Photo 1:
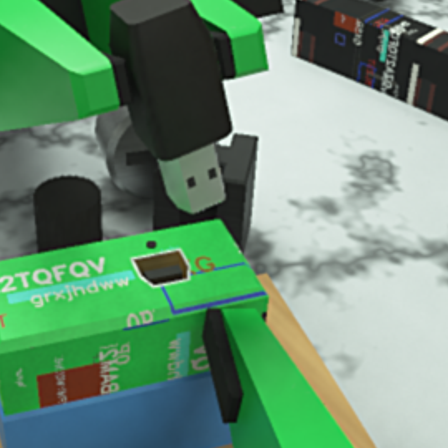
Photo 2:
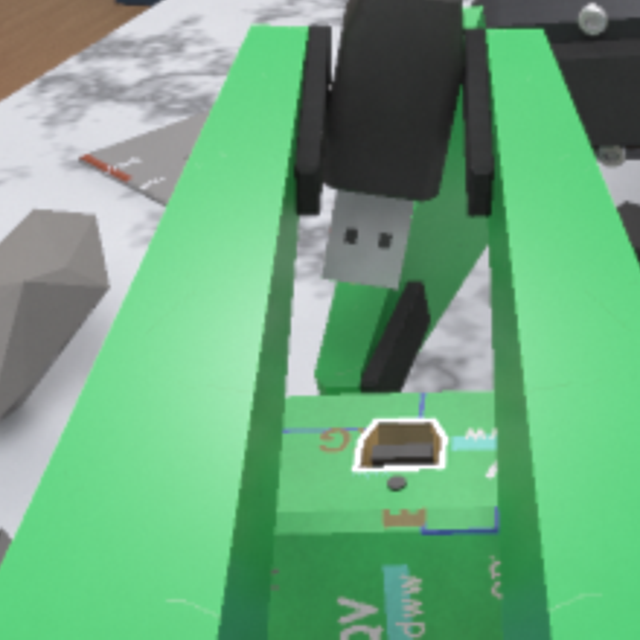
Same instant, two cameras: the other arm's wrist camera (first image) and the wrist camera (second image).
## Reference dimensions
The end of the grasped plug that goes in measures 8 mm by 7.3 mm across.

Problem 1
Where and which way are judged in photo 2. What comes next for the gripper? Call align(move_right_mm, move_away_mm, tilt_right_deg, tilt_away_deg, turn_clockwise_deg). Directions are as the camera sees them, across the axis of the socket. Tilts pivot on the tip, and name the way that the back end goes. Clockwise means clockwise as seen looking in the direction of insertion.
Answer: align(3.1, -6.0, -12, 5, 3)
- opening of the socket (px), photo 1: [163, 268]
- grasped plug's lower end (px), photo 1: [199, 196]
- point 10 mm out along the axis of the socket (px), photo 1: [164, 222]
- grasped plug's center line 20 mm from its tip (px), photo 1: [171, 86]
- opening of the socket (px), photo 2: [401, 444]
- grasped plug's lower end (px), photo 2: [361, 265]
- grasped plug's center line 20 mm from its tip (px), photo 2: [391, 98]
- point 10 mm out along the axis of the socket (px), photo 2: [396, 360]
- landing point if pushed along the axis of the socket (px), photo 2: [371, 414]
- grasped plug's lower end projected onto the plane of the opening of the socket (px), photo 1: [195, 284]
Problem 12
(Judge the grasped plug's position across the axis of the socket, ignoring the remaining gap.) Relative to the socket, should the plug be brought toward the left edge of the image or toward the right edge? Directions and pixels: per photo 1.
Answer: It should be brought toward the left edge.
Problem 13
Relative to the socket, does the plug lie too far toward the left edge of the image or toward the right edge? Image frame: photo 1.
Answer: It lies too far toward the right edge.
